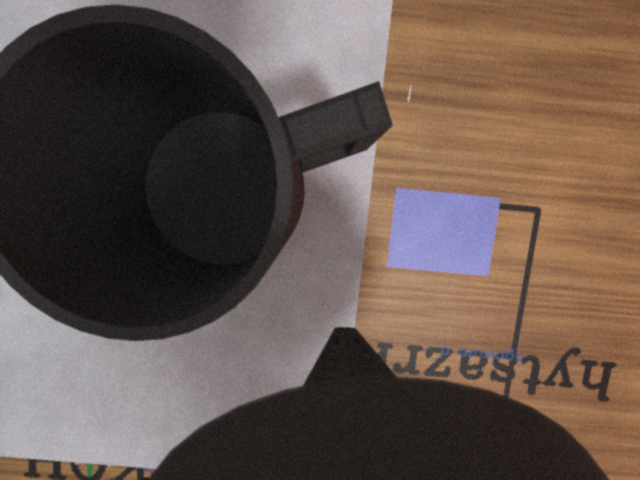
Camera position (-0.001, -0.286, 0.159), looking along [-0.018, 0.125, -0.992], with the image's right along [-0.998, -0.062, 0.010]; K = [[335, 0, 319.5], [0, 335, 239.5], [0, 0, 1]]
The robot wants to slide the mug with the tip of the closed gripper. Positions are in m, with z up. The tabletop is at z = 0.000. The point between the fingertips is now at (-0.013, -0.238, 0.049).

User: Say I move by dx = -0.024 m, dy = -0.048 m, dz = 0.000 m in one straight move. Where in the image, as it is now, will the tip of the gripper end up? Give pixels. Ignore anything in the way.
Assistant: (427, 201)

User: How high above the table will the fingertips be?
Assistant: 0.049 m

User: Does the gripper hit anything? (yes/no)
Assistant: no
